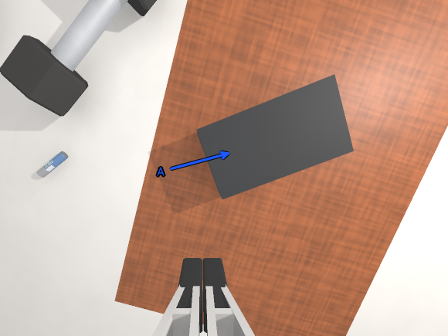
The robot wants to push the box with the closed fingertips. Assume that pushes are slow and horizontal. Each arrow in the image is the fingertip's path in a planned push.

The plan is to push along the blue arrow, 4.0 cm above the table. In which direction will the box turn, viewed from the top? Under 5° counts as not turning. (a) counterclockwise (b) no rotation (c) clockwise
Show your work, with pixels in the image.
The push goes from (171, 168) to (227, 153).
In the image, it goes mostly right.
The center of mass is at (268, 142). Projected to the push's height, it's at (272, 141).
The push's line passes through the center of mass.
Pushing right, through the center of mass, slides it with almost no turn.
Answer: b
